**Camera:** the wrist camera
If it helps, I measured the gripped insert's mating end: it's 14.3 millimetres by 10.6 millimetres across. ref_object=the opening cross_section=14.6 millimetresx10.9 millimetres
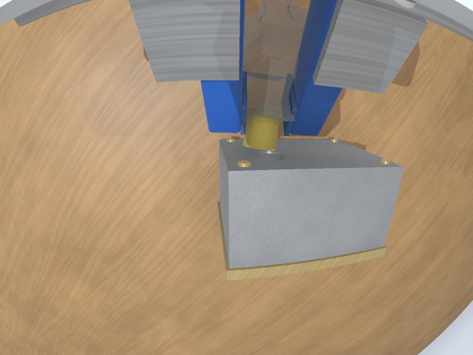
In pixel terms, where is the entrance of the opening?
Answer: (269, 155)
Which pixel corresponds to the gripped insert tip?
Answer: (258, 148)
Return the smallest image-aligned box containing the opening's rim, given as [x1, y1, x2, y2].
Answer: [254, 151, 285, 160]
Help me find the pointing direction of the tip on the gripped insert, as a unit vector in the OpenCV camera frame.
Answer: [-0.13, 0.97, 0.18]
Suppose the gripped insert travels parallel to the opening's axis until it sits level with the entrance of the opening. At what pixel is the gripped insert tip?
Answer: (258, 155)
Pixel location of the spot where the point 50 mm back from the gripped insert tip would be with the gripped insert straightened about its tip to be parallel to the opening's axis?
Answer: (260, 13)
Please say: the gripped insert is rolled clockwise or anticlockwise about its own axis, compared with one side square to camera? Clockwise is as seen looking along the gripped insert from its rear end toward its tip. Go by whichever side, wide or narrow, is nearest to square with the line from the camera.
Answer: Anticlockwise
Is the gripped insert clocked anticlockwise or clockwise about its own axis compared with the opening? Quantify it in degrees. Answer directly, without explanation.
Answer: Anticlockwise, 9.3 deg
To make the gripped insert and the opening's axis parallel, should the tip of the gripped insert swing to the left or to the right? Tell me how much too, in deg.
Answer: Right, 6.4 deg
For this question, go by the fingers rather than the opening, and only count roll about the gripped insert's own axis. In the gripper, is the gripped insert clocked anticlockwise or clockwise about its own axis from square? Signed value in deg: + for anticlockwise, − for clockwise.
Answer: 17.1
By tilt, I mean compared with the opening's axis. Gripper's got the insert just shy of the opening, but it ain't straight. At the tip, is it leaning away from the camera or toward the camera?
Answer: Toward
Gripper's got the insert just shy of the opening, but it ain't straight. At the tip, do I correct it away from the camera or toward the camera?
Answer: Away
